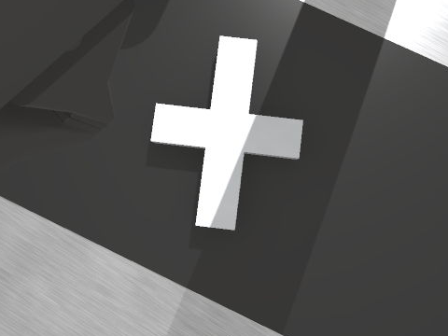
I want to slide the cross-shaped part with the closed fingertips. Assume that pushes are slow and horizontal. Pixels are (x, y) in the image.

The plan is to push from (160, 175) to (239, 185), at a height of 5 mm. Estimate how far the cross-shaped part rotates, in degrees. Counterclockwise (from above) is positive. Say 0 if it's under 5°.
26

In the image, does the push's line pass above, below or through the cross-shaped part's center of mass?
Below it

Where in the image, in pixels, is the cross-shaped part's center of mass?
(227, 131)

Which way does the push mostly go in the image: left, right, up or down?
right
